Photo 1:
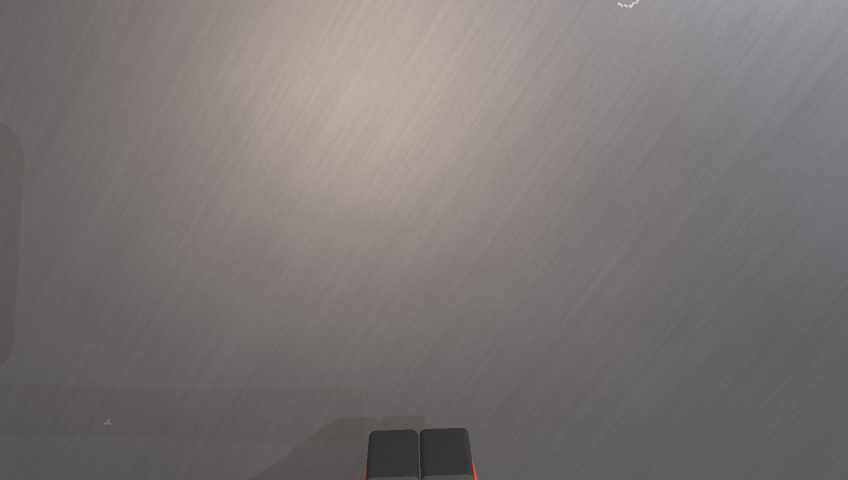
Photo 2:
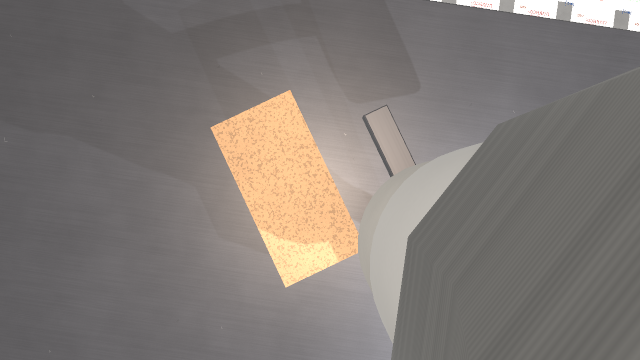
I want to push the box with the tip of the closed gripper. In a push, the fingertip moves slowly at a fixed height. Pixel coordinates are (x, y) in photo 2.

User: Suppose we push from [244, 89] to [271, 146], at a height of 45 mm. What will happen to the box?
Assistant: It slides along with almost no turn.
